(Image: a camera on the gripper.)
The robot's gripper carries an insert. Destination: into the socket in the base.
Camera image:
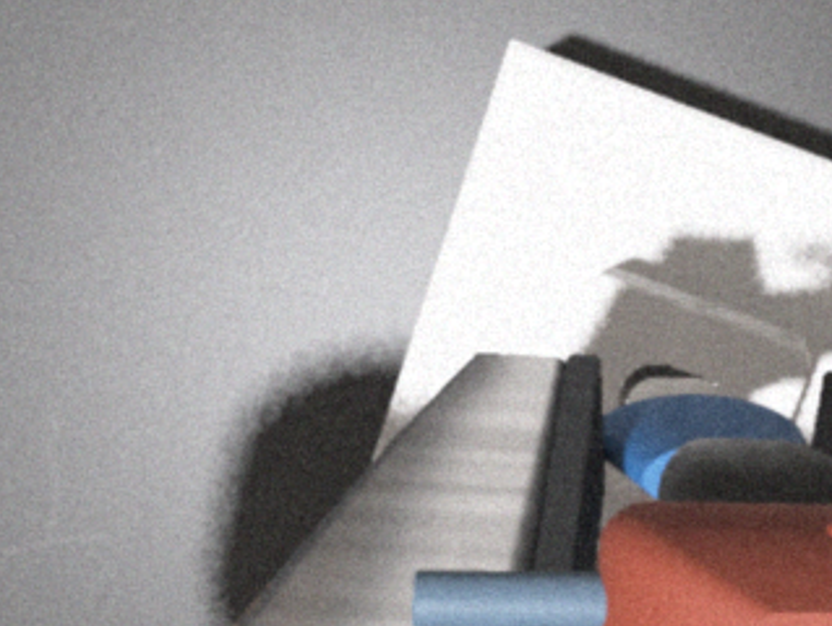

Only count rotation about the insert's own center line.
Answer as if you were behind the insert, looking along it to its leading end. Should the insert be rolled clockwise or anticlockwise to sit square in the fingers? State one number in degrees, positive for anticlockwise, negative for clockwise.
0
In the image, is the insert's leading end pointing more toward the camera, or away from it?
Away
